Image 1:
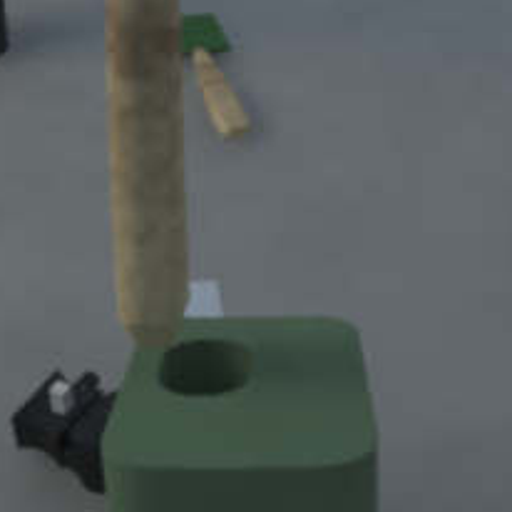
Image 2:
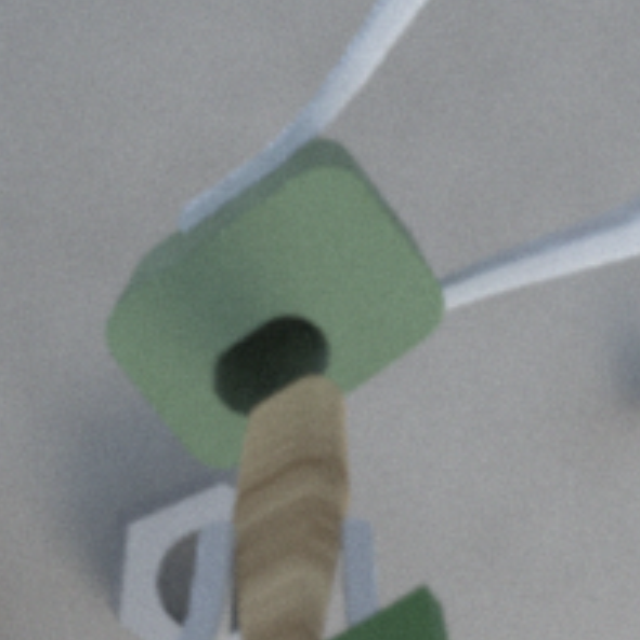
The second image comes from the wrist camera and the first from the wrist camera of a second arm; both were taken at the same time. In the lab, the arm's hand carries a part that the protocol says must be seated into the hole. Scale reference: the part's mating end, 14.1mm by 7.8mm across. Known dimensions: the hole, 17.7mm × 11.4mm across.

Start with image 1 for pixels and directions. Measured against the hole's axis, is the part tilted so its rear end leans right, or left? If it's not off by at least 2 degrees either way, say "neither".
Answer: neither
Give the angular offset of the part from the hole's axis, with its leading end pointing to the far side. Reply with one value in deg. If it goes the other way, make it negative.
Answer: -2.0
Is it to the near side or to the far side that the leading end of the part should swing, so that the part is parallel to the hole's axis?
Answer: Far side
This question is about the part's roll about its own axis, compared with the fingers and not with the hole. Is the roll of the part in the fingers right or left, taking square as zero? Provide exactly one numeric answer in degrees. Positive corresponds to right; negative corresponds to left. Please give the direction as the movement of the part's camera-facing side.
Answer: 31.8
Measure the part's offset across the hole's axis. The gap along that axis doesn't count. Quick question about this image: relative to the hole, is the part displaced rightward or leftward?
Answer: It's displaced leftward.
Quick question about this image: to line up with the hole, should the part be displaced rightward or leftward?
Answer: It should be displaced rightward.
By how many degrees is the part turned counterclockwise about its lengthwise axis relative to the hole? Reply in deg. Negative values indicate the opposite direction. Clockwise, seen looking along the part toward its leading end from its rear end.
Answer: -2.5
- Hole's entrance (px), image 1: (205, 365)
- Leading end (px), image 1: (156, 337)
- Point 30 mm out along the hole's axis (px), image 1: (195, 127)
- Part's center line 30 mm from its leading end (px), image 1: (146, 94)
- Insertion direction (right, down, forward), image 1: [0.01, 1.00, 0.07]
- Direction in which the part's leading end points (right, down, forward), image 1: [0.01, 1.00, 0.04]
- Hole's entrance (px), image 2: (270, 366)
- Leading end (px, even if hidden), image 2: (296, 406)
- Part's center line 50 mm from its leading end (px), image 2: (287, 556)
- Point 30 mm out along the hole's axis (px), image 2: (268, 433)
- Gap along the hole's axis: 3.8 mm
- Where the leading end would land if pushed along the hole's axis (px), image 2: (296, 398)
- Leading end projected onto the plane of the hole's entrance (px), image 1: (158, 365)
